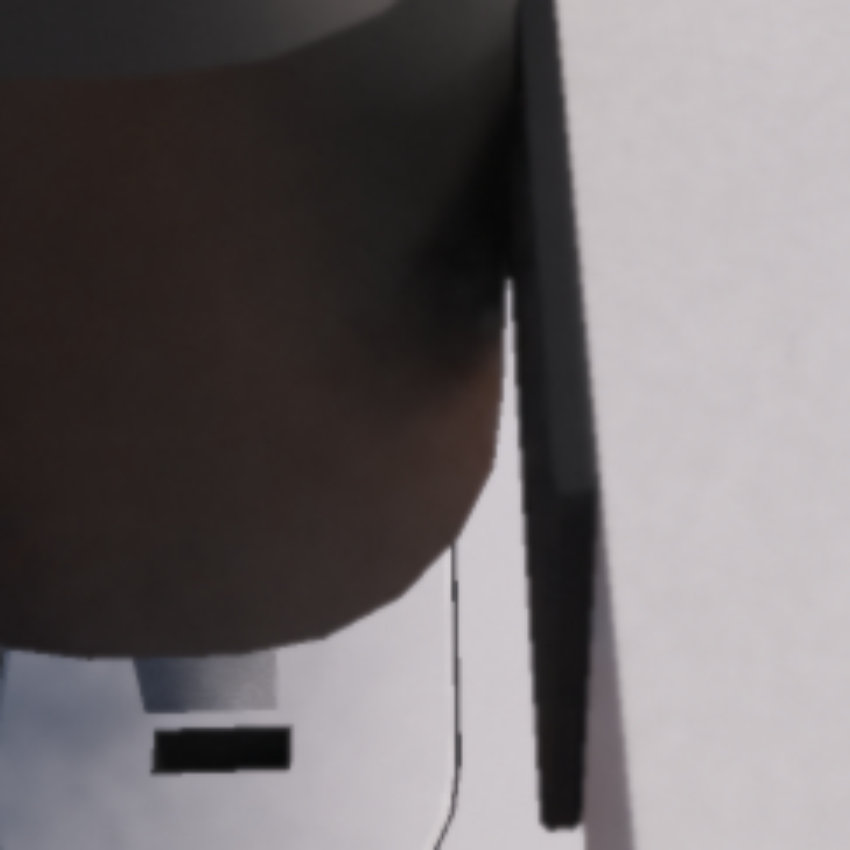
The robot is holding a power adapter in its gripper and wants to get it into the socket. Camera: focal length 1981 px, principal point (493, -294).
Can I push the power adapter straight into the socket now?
Yes. It's lined up and straight, so guide it straight in.

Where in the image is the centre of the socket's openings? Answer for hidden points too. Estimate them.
(230, 622)

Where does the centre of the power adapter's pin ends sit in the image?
(221, 569)

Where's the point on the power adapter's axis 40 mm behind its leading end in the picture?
(140, 75)

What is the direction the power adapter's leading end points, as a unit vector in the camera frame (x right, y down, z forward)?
[-0.01, 0.75, 0.66]

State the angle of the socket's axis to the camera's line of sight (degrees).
24 degrees

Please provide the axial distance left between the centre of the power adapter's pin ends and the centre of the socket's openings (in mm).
6 mm

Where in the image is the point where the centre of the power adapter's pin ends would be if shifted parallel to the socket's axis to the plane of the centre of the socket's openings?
(230, 622)
